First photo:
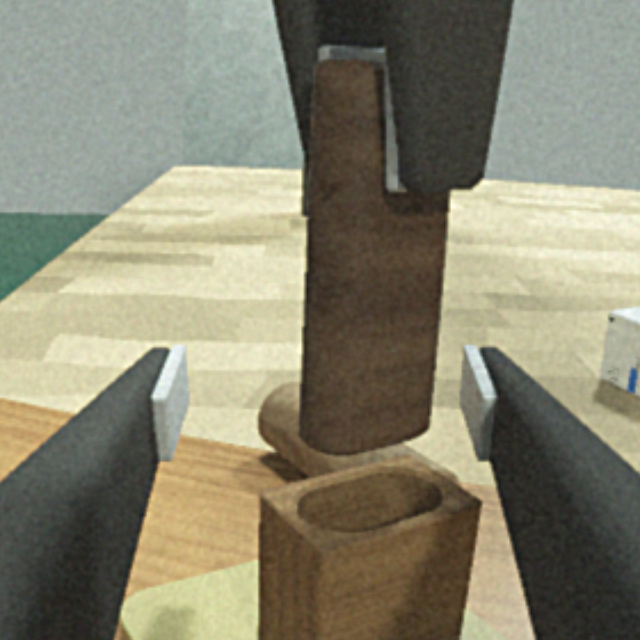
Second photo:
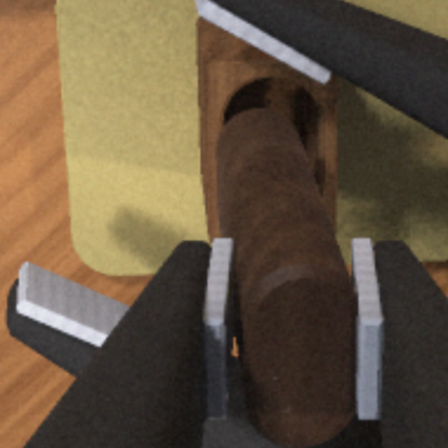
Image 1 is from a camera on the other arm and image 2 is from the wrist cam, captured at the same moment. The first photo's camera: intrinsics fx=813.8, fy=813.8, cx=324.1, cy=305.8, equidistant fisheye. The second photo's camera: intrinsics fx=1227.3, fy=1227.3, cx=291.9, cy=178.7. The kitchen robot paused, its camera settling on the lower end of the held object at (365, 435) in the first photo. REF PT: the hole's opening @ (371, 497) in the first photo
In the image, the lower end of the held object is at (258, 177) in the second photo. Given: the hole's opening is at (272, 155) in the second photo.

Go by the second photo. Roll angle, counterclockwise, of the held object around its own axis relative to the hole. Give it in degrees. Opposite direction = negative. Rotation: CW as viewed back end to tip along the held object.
0
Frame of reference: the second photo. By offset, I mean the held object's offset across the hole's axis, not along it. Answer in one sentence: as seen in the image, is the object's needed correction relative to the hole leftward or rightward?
Its needed correction is rightward.
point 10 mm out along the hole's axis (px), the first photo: (376, 442)
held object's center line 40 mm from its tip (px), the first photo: (381, 188)
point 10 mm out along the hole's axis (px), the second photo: (278, 176)
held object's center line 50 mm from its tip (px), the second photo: (294, 327)
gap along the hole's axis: 10.0 mm
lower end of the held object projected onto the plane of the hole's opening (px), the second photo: (253, 156)
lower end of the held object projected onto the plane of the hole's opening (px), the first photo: (361, 489)
